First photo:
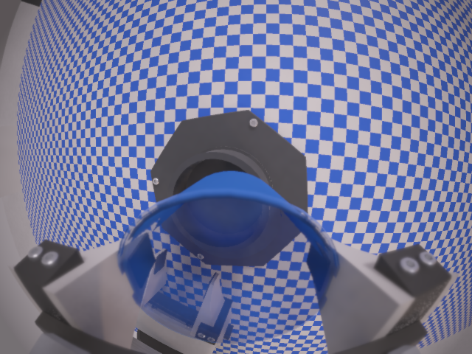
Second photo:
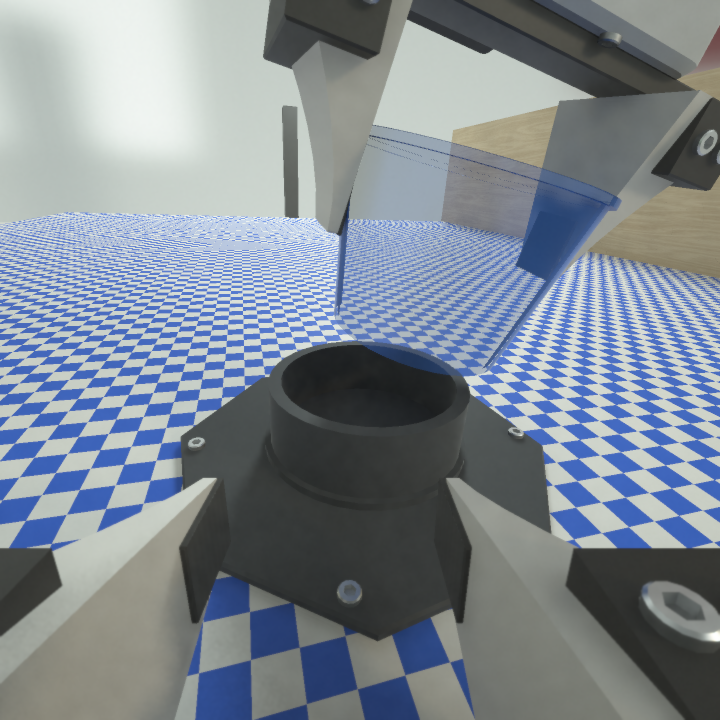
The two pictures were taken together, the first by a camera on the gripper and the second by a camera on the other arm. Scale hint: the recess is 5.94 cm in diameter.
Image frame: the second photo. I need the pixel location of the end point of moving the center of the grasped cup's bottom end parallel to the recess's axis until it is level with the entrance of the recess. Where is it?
[408, 375]

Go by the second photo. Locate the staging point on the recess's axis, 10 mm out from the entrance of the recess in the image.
[370, 351]

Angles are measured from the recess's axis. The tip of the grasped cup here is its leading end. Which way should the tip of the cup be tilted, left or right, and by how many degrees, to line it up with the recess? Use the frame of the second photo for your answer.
Right, 12 degrees

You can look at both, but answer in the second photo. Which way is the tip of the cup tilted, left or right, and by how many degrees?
Left, 12 degrees

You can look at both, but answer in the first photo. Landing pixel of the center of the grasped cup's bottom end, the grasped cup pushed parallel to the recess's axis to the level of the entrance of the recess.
[237, 209]

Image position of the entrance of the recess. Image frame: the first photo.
[214, 206]

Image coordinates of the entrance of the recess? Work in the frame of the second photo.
[368, 377]

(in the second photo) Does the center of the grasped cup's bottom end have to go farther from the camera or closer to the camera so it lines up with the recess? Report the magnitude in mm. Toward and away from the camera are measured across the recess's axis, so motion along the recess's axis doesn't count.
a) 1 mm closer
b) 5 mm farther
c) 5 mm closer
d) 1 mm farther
c

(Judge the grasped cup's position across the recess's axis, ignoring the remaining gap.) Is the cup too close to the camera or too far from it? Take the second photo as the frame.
Too far

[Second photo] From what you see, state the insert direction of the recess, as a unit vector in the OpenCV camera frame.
[-0.04, 0.91, 0.41]

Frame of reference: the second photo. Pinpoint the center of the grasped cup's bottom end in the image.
[413, 331]

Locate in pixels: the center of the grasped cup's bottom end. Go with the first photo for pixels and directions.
[231, 220]

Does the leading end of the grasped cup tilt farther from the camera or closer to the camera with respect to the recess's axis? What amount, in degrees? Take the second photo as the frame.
1 degree farther

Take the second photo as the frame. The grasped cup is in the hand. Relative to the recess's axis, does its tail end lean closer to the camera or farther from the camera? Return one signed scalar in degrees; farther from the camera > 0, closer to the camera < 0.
-1

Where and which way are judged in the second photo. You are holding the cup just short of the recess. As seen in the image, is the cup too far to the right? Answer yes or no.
Yes

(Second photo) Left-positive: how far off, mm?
-14 mm

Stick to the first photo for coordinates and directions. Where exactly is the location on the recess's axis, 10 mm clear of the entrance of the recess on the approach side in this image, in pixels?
[209, 212]

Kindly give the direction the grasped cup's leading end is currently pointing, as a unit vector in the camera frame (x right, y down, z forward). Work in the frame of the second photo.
[-0.25, 0.86, 0.44]
